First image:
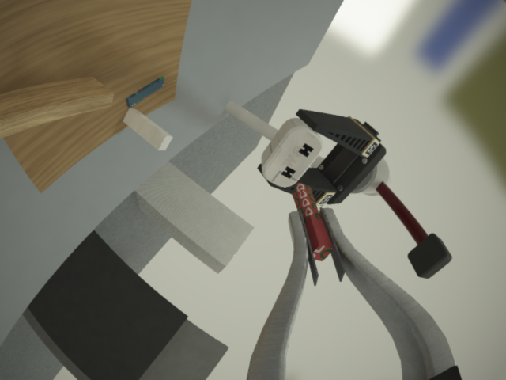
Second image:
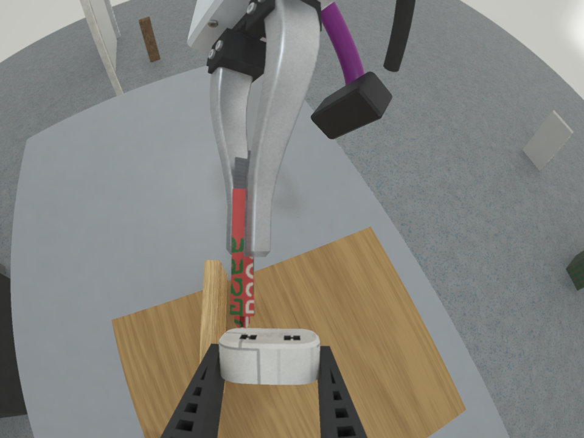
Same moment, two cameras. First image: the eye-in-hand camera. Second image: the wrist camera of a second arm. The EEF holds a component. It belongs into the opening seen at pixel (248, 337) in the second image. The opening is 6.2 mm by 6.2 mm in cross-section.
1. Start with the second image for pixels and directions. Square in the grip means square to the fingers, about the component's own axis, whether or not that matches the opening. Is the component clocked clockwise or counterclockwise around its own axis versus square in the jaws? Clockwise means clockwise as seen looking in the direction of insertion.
Clockwise
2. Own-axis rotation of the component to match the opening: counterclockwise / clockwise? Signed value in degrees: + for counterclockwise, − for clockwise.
-8
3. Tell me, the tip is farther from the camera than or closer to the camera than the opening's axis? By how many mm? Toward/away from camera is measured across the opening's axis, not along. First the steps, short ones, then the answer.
The second image: tip at (242,327), opening at (248,337)
The first image: tip at (299,185), opening at (288,172)
Let g be the gap along the axis, d the offset away from the second image's camera, and s the offset to the right in the second image
s ≈ -2.2 mm
In the second image it looks 3.6 mm out along the axis: 0.95 g + 0.3 d = 3.6
In the first image it looks 4.2 mm across the axis (right is positive): -0.77 d + 0.64 s = 4.2
Solving: g = 6.1 mm, d = -7.3 mm
So: Closer, 7.3 mm
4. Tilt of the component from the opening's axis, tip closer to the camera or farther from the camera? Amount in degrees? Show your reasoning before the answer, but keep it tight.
If it were straight, the component would be seen about 74° from end-on
It's seen about 74° from end-on
Its tail end leans 74 - 74 = 0°
So: 0°
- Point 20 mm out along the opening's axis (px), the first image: (293,193)
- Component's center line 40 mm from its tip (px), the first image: (316,238)
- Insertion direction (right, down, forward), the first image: [-0.01, -0.59, 0.81]
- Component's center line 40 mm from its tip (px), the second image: (244,214)
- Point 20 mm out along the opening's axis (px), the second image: (247,286)
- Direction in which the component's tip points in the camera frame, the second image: [-0.02, 1.00, -0.10]
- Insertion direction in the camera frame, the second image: [0.00, 0.99, -0.11]
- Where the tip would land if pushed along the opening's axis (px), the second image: (242,342)
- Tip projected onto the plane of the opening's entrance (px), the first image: (297,179)
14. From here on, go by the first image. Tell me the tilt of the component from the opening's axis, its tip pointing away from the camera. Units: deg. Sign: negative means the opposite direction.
0
